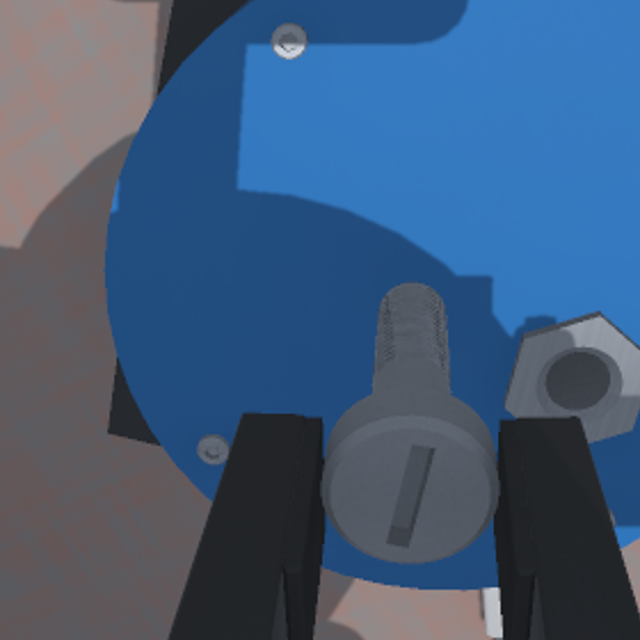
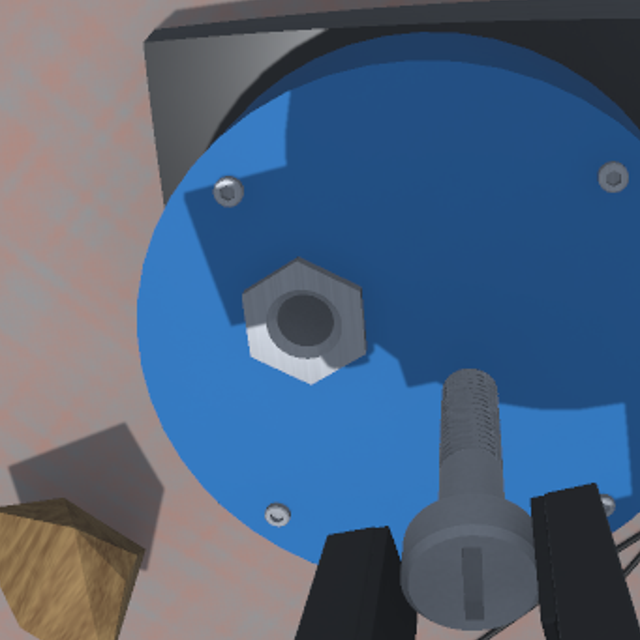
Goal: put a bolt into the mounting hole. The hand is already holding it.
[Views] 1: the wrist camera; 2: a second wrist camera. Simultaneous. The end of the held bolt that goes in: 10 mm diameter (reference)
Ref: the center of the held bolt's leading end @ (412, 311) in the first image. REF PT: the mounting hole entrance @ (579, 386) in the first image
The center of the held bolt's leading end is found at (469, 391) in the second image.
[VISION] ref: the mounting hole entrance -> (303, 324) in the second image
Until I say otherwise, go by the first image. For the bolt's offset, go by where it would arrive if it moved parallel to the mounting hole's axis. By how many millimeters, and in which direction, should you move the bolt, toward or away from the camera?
20.6 mm away from the camera
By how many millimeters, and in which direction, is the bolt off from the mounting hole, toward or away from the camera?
20.6 mm toward the camera
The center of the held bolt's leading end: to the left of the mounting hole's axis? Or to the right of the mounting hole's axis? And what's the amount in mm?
Left, 23.3 mm
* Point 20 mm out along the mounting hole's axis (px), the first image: (597, 448)
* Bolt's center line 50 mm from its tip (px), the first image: (410, 494)
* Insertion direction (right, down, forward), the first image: [0.01, -0.23, 0.97]
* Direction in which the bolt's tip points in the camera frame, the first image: [0.01, -0.23, 0.97]
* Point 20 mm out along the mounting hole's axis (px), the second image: (285, 379)
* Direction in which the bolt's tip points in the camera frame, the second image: [-0.01, -0.38, 0.93]
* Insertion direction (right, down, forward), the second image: [-0.01, -0.38, 0.93]
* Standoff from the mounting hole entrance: 7.6 mm
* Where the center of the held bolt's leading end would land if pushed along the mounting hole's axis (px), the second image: (469, 370)
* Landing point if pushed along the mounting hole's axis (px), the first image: (412, 292)
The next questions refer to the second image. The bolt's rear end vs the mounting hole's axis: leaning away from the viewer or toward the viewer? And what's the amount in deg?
0 degrees
